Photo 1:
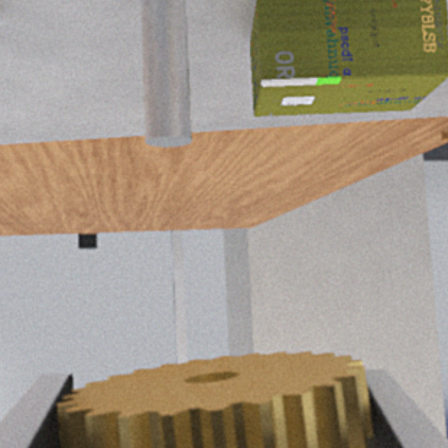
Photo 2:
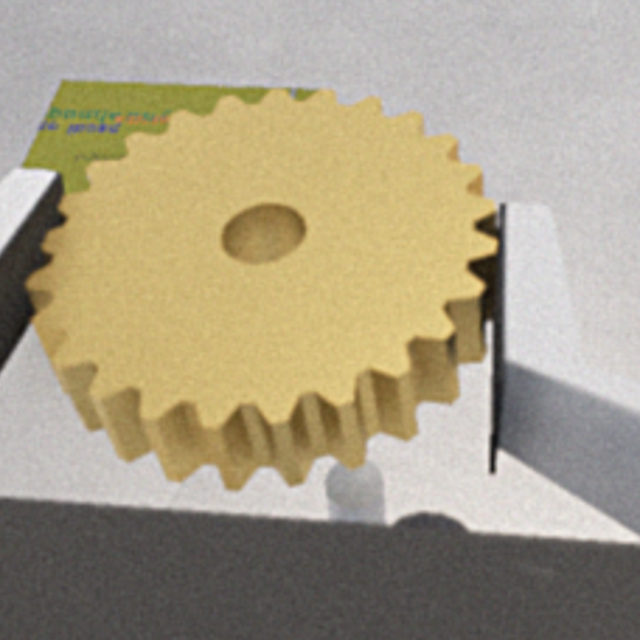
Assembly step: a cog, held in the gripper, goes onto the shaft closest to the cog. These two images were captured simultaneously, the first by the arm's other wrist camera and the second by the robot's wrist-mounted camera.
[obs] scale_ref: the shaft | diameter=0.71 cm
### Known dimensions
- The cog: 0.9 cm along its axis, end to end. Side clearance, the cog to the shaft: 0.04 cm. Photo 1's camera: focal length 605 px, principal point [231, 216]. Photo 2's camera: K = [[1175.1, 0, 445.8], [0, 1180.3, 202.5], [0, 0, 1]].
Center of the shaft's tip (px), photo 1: [168, 141]
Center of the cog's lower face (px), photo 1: [212, 377]
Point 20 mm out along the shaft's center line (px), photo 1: [173, 274]
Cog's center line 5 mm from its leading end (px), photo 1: [216, 412]
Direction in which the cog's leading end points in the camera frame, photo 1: [-0.11, -0.99, 0.09]
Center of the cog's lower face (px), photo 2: [279, 299]
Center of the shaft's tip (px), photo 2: [354, 482]
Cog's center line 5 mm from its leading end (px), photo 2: [271, 263]
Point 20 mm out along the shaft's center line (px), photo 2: [343, 378]
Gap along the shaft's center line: 35 mm
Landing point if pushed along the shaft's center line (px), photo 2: [309, 495]
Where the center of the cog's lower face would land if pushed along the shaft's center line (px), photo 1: [201, 137]
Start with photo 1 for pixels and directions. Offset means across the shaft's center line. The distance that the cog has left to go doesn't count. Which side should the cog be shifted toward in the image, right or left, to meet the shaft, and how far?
Left, 5 mm
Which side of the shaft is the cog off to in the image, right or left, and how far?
Right, 5 mm
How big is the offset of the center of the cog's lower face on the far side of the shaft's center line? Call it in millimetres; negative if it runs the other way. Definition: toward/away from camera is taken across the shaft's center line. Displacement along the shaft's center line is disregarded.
-2
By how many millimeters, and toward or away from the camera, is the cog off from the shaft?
2 mm toward the camera.
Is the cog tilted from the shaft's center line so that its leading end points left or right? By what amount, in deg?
Left, 4 degrees
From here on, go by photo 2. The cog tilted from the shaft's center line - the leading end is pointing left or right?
Right
